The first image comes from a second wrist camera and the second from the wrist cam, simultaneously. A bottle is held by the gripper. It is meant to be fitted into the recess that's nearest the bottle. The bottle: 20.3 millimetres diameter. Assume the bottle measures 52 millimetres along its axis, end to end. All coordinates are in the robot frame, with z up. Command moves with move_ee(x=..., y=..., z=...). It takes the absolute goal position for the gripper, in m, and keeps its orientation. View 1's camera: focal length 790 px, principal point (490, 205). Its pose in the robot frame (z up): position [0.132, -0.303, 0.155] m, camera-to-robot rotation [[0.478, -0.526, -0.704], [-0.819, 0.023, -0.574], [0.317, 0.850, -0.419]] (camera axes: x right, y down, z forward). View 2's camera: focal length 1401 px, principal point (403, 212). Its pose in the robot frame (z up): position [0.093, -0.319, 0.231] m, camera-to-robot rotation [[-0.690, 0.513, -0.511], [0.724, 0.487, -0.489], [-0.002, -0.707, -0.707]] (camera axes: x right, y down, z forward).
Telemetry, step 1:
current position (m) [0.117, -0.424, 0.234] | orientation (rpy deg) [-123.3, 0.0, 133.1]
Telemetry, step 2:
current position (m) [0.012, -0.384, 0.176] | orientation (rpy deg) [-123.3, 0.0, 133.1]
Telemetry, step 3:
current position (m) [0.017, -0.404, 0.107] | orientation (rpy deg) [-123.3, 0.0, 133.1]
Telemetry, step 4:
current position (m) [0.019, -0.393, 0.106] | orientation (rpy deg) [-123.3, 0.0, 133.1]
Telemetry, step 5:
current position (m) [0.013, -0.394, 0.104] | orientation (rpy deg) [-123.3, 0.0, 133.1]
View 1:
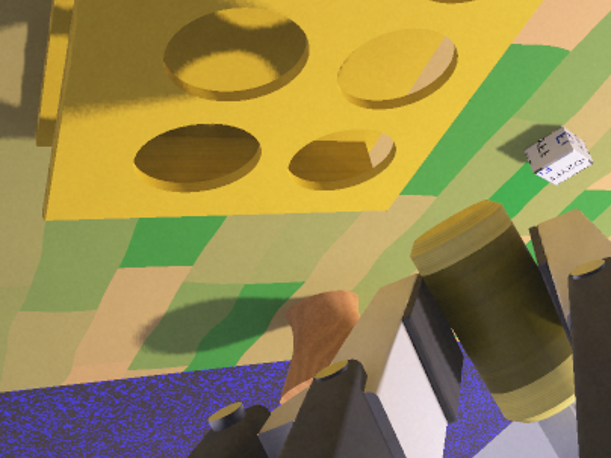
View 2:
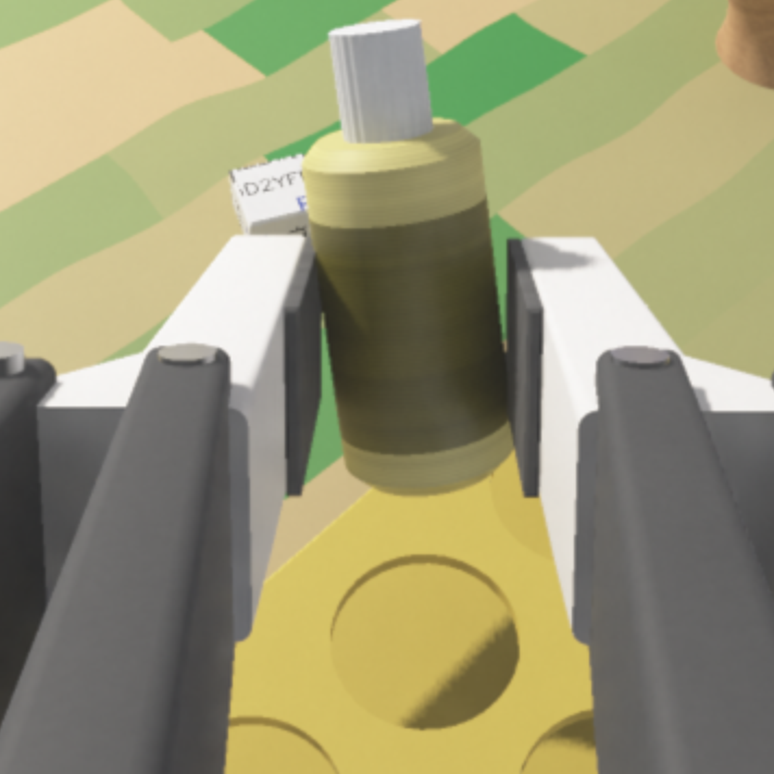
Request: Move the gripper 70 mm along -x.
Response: move_ee(x=-0.057, y=-0.394, z=0.104)
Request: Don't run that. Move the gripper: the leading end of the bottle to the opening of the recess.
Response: move_ee(x=0.016, y=-0.392, z=0.070)
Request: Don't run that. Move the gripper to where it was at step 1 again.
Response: move_ee(x=0.117, y=-0.424, z=0.234)
